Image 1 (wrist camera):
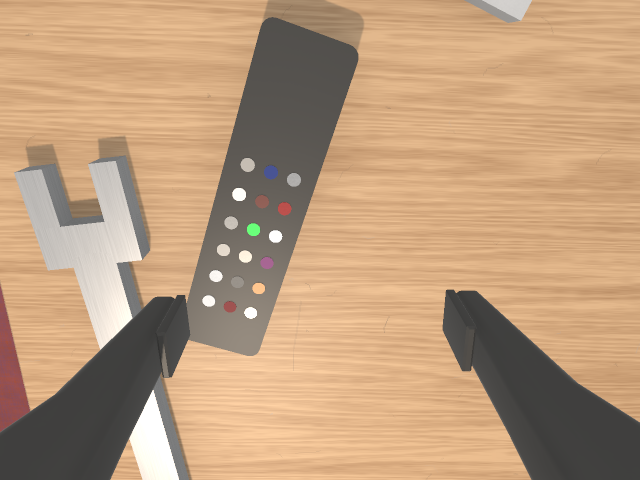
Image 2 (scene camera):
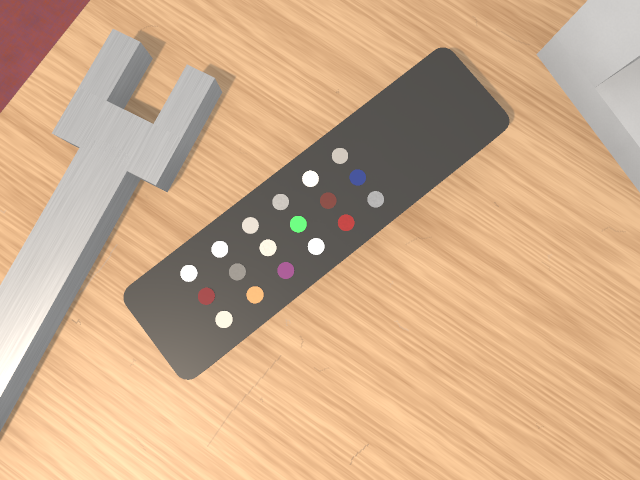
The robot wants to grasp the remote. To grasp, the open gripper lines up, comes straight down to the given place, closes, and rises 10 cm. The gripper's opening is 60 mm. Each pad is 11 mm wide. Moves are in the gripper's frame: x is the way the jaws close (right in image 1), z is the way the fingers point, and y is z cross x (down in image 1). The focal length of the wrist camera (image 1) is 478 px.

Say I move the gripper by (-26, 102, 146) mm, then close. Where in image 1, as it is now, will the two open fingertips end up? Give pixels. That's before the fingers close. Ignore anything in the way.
(223, 342) and (324, 340)

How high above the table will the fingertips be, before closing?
10 mm

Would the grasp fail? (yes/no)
yes

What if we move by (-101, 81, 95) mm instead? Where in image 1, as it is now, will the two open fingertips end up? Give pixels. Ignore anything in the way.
(43, 366) and (168, 364)

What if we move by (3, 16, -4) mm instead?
(203, 382) and (452, 376)

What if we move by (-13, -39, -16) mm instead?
(65, 164) and (409, 158)

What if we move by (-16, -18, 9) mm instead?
(123, 230) and (374, 225)
